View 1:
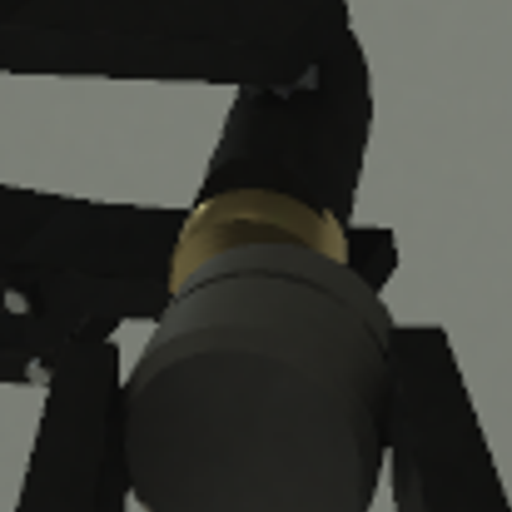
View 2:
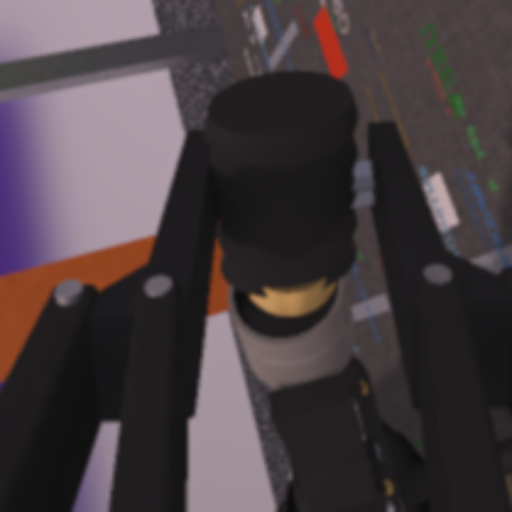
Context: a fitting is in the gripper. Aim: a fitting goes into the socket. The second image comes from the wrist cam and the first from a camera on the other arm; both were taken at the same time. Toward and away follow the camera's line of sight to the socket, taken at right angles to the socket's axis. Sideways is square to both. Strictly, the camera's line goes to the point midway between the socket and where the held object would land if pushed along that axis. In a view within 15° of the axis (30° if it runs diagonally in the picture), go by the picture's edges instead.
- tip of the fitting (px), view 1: (252, 289)
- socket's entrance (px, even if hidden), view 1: (281, 355)
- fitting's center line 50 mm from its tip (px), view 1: (305, 111)
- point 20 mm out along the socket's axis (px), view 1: (309, 285)
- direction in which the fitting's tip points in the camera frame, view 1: [-0.17, 0.40, -0.90]
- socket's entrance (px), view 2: (285, 286)
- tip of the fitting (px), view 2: (289, 275)
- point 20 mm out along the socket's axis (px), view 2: (270, 237)
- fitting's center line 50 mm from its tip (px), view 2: (282, 130)
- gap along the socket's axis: 13 mm
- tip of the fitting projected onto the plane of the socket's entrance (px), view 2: (299, 306)
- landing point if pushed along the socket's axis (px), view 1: (231, 334)
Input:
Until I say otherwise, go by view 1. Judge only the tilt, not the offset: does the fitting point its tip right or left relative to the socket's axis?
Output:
right
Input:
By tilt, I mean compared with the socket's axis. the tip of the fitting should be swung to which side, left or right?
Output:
left
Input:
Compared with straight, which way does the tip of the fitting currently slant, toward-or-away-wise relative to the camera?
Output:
Away from the camera
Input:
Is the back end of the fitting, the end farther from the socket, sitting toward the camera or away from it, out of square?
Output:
Toward the camera
